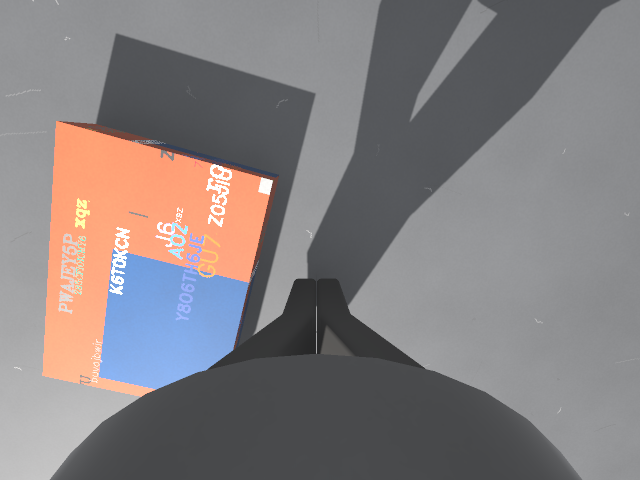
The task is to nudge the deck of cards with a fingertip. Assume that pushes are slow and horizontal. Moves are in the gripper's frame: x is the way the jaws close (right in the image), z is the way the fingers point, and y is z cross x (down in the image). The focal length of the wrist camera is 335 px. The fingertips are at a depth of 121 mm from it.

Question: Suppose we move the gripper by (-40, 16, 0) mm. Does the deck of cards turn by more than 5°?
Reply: Yes

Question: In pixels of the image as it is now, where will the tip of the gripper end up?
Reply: (209, 347)

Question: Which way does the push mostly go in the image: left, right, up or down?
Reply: left

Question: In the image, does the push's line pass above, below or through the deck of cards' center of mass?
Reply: Below it
